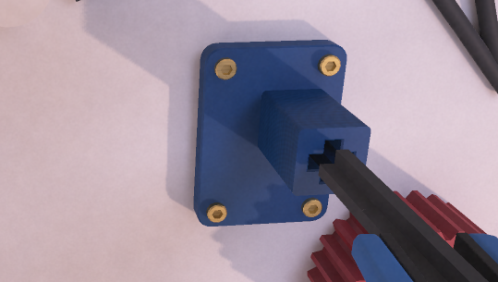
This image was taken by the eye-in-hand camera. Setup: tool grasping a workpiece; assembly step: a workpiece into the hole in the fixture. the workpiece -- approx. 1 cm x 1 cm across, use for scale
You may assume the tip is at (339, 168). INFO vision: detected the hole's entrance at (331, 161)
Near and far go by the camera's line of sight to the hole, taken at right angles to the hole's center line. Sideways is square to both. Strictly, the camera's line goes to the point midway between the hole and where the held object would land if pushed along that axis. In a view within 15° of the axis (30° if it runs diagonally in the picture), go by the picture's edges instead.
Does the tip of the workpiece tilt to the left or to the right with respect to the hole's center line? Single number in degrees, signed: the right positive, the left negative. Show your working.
Tip at (339, 168)
30 mm back along its center line: (408, 240)
If it were straight, that would be at (409, 240)
The difference has a component of 0.6 px to the left
At about 5.39 px/mm, that's 0.6 / 5.39 = 0.1 mm
Its back end leans asin(0.1 / 30) = 0° that way
Answer: 0

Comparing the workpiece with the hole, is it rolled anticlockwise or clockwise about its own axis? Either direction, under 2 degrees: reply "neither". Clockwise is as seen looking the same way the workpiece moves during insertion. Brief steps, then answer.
Across its tip, its midline runs from (318, 169) to (360, 167)
Matched to the hole, that would run from (318, 169) to (360, 167)
So it's rolled about 0°
Answer: neither

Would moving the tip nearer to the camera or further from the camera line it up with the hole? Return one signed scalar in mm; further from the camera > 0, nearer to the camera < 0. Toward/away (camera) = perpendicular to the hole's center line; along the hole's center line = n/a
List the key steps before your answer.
Tip at (339, 168), hole at (331, 161)
Gap along the axis ≈ 4.3 mm
Pushed straight in, it lands at (331, 160)
Its miss has a component of 0.6 px nearer to the camera
Scale that way ≈ 3.53 px/mm
Offset = 0.6 / 3.53 = 0.2 mm
Answer: 0.2

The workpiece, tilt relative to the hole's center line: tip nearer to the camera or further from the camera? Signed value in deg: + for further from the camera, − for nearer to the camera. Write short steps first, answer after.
Tip at (339, 168)
30 mm back along its center line: (408, 240)
If it were straight, that would be at (409, 240)
The difference has a component of 0.3 px further from the camera
At about 4.21 px/mm, that's 0.3 / 4.21 = 0.1 mm
Its back end leans asin(0.1 / 30) = 0° that way
Answer: 0
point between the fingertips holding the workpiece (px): (420, 242)
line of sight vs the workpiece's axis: 37 degrees
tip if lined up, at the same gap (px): (339, 169)
